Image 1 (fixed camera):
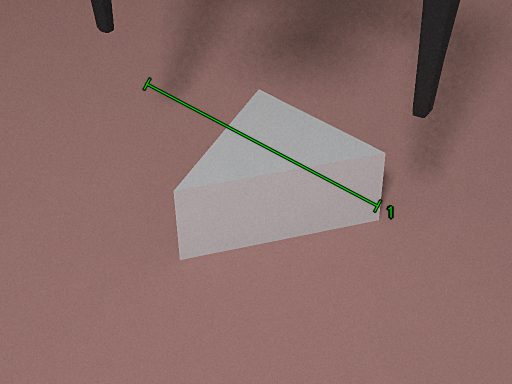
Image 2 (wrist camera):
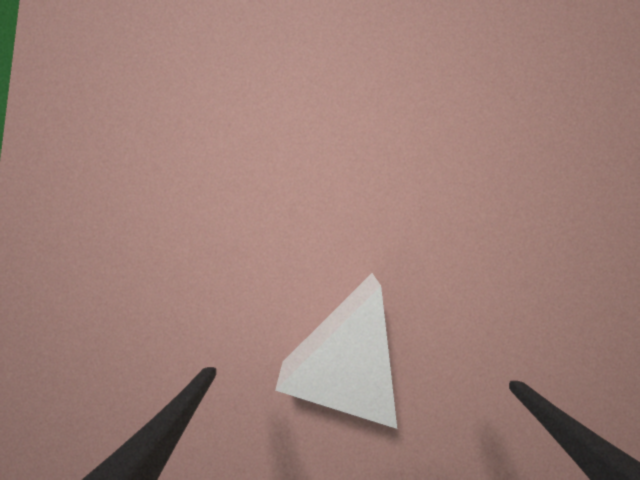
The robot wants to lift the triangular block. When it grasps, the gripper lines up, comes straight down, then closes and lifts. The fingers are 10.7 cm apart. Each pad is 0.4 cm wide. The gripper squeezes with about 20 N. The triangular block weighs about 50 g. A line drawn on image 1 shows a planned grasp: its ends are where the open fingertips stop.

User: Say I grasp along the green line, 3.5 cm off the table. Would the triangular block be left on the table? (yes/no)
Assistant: yes
